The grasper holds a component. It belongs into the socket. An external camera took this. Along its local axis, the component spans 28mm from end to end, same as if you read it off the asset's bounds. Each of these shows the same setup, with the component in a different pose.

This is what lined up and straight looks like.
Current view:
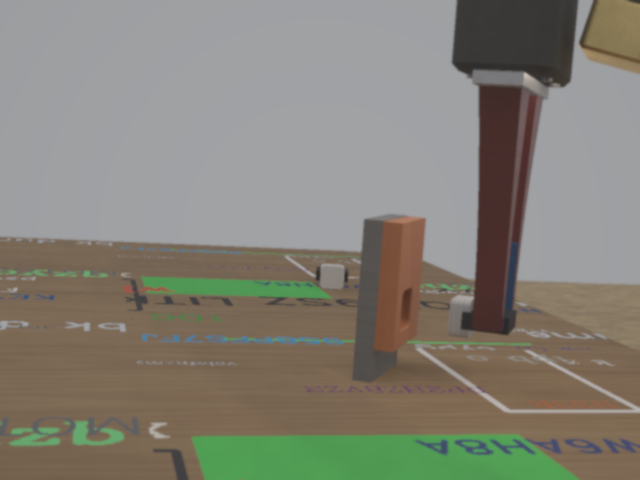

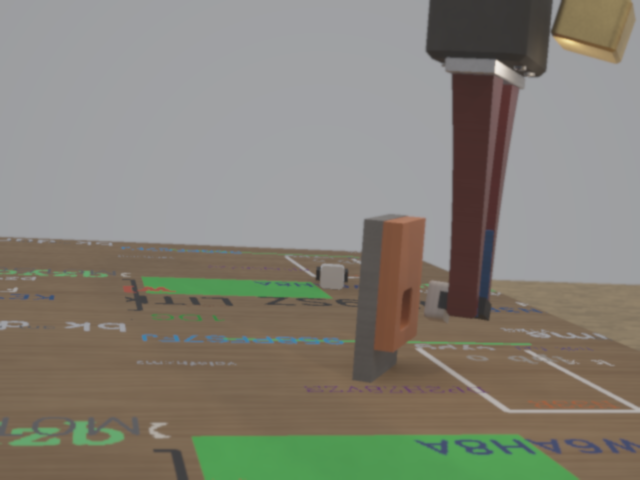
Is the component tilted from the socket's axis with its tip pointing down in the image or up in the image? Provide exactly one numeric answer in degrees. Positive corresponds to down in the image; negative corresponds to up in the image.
-2
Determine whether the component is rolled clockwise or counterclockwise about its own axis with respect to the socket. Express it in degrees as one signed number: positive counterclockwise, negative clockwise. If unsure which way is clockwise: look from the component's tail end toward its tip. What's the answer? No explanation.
-16
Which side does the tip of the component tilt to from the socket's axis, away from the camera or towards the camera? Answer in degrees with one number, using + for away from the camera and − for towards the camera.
-2
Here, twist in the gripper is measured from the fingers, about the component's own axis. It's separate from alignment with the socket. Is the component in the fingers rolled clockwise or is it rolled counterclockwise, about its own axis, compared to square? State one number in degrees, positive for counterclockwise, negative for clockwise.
-16
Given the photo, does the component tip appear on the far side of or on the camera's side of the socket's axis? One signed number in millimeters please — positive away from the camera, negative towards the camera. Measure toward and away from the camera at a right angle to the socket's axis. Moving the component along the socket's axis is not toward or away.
0.3
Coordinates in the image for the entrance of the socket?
[406, 309]
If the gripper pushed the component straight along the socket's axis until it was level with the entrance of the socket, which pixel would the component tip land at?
[407, 297]
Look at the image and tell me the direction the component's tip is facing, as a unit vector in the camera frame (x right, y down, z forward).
[-0.95, -0.13, 0.30]

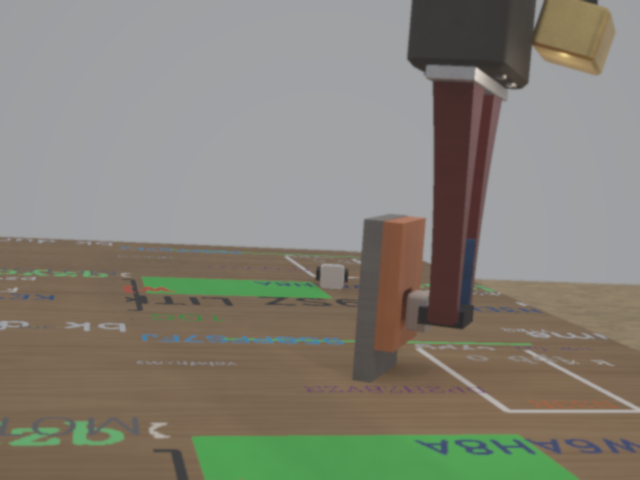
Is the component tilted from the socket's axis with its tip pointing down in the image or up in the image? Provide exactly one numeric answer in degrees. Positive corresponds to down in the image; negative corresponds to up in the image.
0
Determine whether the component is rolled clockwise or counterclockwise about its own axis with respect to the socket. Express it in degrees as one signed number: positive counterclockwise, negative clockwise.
0
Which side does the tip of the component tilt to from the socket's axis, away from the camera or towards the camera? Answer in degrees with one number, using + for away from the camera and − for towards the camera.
0
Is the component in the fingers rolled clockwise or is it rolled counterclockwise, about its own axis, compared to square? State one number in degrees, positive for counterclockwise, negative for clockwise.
2
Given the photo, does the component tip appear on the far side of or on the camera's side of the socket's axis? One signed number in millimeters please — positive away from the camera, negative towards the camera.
0.0
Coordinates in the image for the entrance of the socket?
[406, 309]
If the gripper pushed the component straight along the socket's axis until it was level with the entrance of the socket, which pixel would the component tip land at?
[406, 309]
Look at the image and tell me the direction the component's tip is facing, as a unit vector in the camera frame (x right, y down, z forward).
[-0.94, -0.10, 0.33]

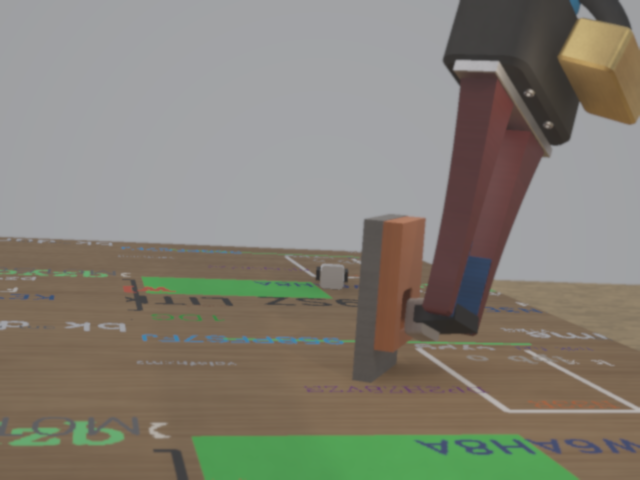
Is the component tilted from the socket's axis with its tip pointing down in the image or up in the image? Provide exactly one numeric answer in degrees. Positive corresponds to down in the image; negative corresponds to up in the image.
9
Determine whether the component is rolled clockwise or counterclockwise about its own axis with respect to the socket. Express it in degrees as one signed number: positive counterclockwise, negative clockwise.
-24
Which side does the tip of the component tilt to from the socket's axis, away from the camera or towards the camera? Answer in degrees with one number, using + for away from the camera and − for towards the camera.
16
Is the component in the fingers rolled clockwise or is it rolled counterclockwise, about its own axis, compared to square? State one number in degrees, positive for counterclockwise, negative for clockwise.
1
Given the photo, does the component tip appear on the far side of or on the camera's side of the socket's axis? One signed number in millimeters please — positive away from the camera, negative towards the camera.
1.1
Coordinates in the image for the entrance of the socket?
[406, 309]
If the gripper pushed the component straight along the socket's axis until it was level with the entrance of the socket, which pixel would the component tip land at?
[405, 319]
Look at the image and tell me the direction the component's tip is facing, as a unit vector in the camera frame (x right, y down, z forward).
[-0.83, 0.08, 0.56]

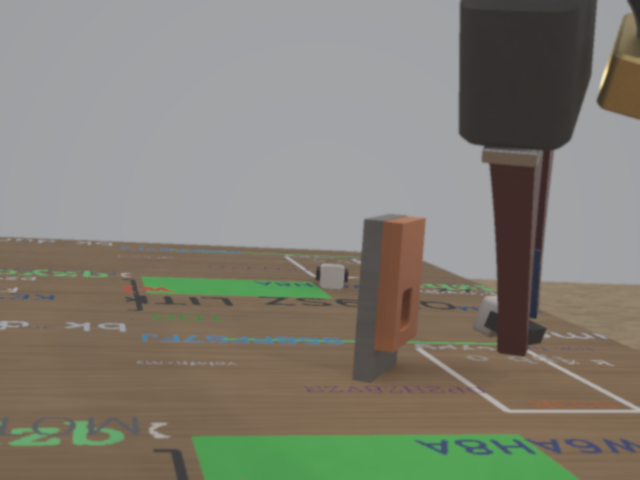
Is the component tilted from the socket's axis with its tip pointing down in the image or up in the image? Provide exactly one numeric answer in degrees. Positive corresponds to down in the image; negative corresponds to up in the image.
-18
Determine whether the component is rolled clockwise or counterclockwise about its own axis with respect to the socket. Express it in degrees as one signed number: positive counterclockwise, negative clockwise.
-4
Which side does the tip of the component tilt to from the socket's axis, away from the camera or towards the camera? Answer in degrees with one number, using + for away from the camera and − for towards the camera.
10
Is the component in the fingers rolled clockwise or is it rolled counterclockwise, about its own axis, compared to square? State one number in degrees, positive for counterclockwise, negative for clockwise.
-26
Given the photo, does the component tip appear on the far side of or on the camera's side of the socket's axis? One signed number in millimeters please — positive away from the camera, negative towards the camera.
15.1
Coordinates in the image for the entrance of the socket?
[406, 309]
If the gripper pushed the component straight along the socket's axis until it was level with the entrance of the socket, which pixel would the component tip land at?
[414, 303]
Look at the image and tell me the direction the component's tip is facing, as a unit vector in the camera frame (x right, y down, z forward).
[-0.79, -0.39, 0.47]

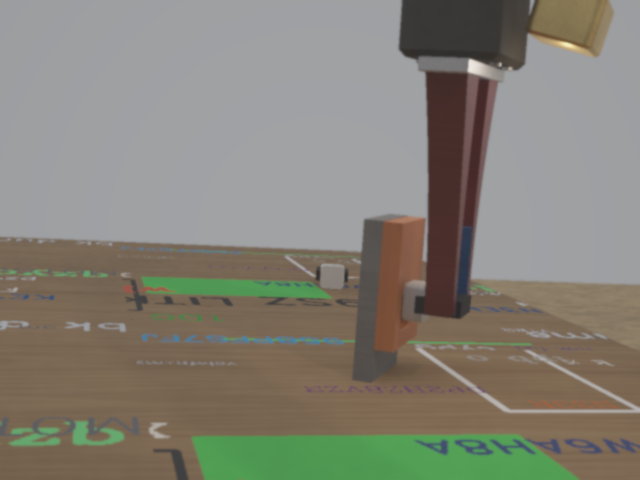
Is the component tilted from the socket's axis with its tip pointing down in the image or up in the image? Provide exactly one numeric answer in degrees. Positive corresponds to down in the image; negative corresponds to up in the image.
0
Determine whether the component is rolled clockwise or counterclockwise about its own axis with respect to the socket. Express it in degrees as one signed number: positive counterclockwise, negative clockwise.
0
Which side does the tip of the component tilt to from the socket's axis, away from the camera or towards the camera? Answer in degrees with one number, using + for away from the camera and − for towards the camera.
0
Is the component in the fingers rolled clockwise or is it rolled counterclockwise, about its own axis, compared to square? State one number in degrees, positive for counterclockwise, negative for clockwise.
-2
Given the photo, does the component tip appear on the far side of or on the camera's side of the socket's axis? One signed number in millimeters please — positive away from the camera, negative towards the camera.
-5.8
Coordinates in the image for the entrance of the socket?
[406, 309]
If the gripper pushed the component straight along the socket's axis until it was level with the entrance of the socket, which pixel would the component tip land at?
[404, 299]
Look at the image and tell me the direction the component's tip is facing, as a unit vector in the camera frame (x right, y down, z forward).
[-0.94, -0.10, 0.32]
